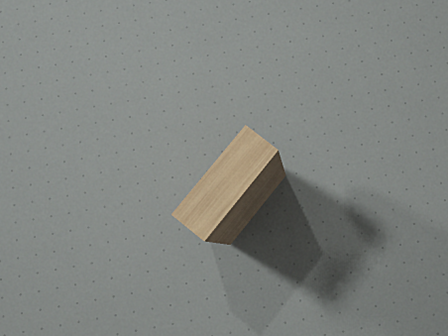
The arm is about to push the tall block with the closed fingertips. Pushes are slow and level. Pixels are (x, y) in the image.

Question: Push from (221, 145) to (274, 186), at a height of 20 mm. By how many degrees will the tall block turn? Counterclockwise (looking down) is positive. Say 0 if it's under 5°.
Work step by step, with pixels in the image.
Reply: In the image, it goes mostly right.
The center of mass is at (237, 192). Projected to the push's height, it's at (241, 195).
The push's line passes above the center of mass.
Pushing right, above the center of mass, turns it clockwise.
Answer: -48
